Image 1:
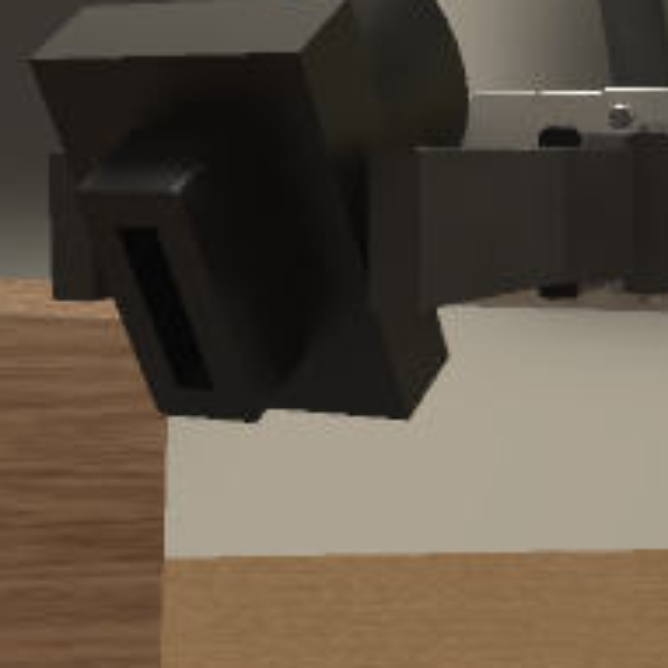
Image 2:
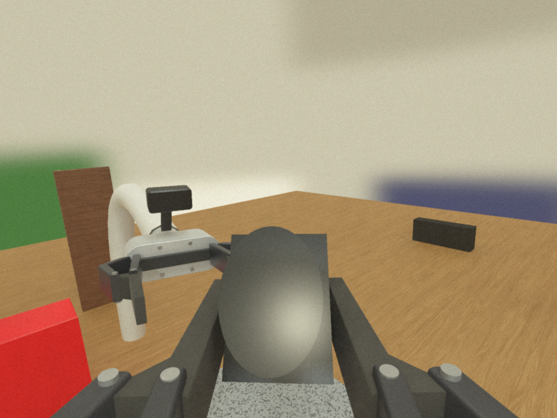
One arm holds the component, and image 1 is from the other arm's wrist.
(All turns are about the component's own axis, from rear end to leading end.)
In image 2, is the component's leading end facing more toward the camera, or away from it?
Away

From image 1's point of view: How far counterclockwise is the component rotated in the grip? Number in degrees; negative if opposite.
1

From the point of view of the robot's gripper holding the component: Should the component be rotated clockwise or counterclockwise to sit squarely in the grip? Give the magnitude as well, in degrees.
Counterclockwise, 1 degree

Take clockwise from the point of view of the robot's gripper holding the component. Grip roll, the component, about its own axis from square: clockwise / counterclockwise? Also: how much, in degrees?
Clockwise, 1 degree
